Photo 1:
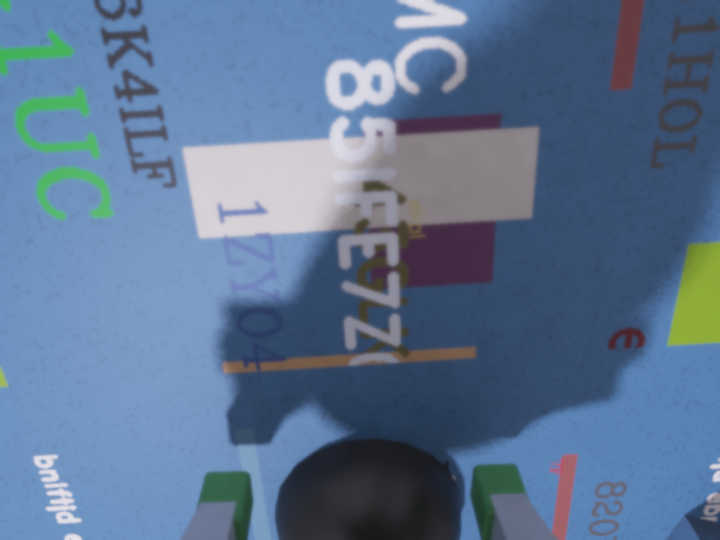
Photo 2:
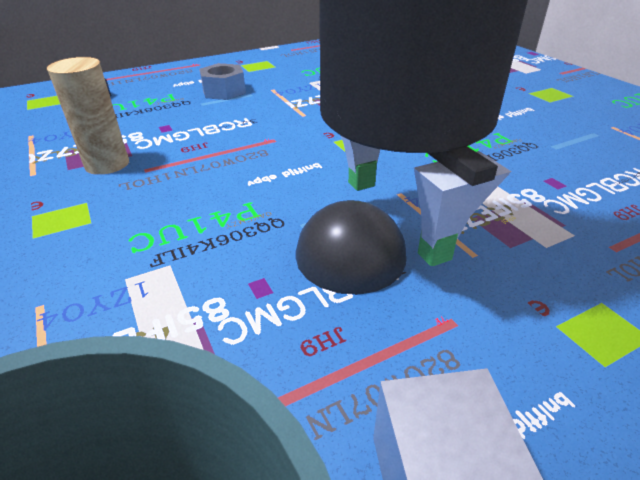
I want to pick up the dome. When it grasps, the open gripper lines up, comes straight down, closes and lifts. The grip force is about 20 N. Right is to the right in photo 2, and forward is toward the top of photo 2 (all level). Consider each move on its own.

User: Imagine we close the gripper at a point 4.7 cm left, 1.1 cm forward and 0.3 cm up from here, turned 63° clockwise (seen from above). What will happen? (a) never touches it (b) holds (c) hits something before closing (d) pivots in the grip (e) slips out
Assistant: a

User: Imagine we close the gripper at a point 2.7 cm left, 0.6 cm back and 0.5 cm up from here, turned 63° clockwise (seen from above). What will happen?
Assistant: It slips out of the fingers as they lift.
